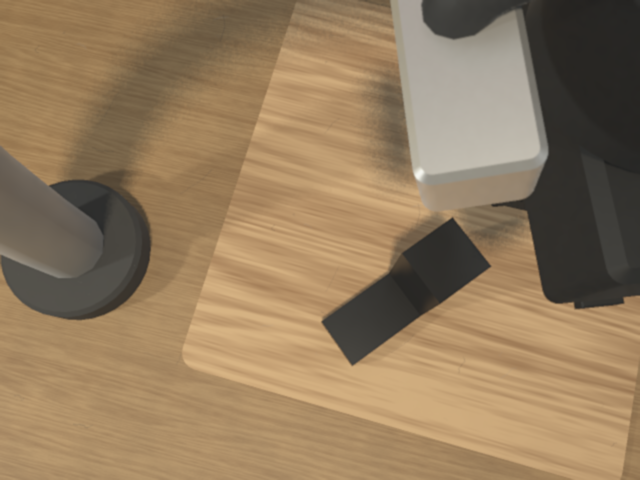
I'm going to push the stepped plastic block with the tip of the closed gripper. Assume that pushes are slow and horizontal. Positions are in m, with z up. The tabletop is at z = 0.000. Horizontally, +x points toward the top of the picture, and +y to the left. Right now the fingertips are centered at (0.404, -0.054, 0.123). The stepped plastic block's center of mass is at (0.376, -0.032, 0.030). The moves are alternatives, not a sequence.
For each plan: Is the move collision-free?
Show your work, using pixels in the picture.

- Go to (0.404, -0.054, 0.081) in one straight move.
Path of the gripper's tip: (501, 188) to (476, 214)
Height above the table: 0.123 m to 0.081 m
Nothing is in the way.
Answer: Yes.

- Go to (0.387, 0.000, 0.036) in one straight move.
Path of the gripper's tip: (501, 188) to (368, 261)
Height above the table: 0.123 m to 0.036 m
After 0.061 m, a finger hits the stepped plastic block at (425, 237).
Answer: No.

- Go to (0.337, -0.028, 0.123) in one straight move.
Path of the gripper's tip: (501, 188) to (450, 336)
Height above the table: 0.123 m to 0.123 m
Nothing is in the way.
Answer: Yes.

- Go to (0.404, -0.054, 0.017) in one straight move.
Path of the gripper's tip: (501, 188) to (450, 241)
Height above the table: 0.123 m to 0.017 m
After 0.051 m, a finger hits the stepped plastic block at (465, 233).
Answer: No.

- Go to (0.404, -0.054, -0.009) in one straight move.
Path of the gripper's tip: (501, 188) to (442, 250)
Height above the table: 0.123 m to -0.009 m
After 0.052 m, a finger hits the stepped plastic block at (465, 233).
Answer: No.
